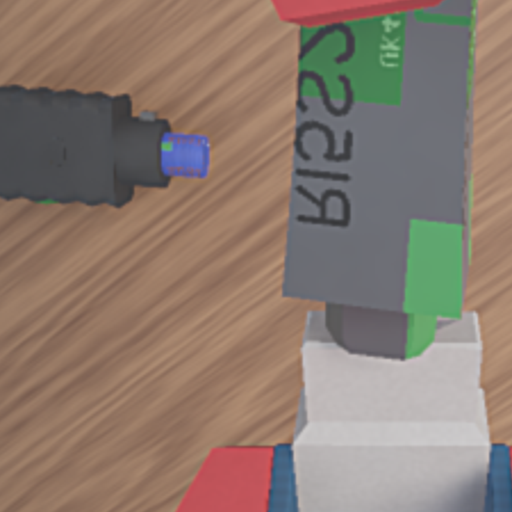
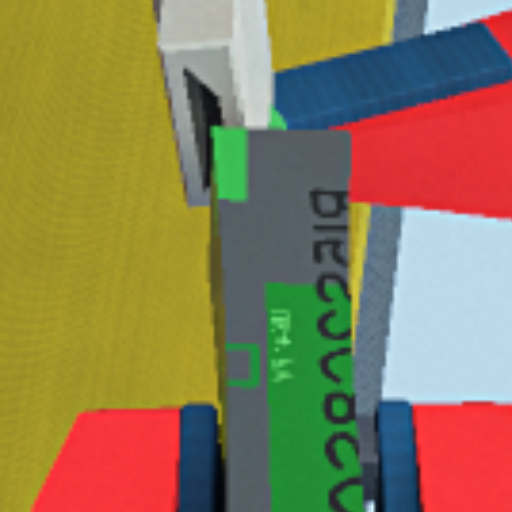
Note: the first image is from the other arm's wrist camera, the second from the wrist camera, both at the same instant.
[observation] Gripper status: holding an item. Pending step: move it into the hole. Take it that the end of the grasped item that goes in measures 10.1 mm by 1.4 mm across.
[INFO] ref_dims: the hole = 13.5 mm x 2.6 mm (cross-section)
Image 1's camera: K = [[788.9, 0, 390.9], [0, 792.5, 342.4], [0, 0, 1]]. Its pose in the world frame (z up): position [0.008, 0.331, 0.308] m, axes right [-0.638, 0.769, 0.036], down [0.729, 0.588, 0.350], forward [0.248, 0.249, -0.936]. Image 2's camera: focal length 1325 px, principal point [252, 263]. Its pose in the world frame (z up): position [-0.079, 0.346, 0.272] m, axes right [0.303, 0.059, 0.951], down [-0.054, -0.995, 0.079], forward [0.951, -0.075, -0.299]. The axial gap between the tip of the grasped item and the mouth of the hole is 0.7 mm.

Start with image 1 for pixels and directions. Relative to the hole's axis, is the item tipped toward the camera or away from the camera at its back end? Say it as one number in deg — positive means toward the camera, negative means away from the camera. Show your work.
If it were straight, the item would be seen about 53° from end-on
It's seen about 52° from end-on
Its back end leans 53 - 52 = 1° toward the camera, so its tip points away from the camera
Final answer: 1
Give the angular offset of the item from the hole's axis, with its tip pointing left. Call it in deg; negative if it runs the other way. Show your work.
Tip at [377, 353]
20 mm back along its center line: [387, 145]
If it were straight, that would be at [375, 143]
The difference has a component of 12.0 px right
At about 13.1 px/mm, that's 12.0 / 13.1 = 0.9 mm
Its back end leans asin(0.9 / 20) = 3° that way, so its tip points left
Final answer: 3
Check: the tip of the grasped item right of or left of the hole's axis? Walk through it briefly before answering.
Tip at [377, 353], hole at [391, 326]
Gap along the axis ≈ 0.7 mm
Pushed straight in, it lands at [377, 360]
Its miss has a component of 14.6 px left
Scale that way ≈ 10.56 px/mm
Offset = 14.6 / 10.56 = 1.4 mm
Final answer: left
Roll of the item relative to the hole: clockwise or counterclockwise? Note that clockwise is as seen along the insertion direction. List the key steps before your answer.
Across its tip, its midline runs from [336, 348] to [418, 359]
Matched to the hole, that would run from [336, 351] to [418, 355]
So it's rolled about 8° clockwise
Final answer: clockwise
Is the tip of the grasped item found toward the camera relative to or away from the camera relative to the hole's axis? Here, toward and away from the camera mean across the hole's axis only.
toward
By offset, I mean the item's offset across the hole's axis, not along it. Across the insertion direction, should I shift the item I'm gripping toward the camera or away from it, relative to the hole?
I should shift it away from the camera.
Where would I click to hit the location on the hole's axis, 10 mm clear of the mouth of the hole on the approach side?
[392, 235]
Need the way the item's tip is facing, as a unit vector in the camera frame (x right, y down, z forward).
[-0.05, 0.80, 0.60]
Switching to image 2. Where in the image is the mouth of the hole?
[208, 130]
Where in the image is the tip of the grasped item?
[274, 143]
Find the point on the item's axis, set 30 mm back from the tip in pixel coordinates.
[284, 402]
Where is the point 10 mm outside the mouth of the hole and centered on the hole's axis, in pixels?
[205, 208]
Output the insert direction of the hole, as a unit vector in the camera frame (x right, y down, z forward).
[0.00, -0.68, 0.73]
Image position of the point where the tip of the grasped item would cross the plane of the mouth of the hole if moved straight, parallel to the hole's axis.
[274, 137]
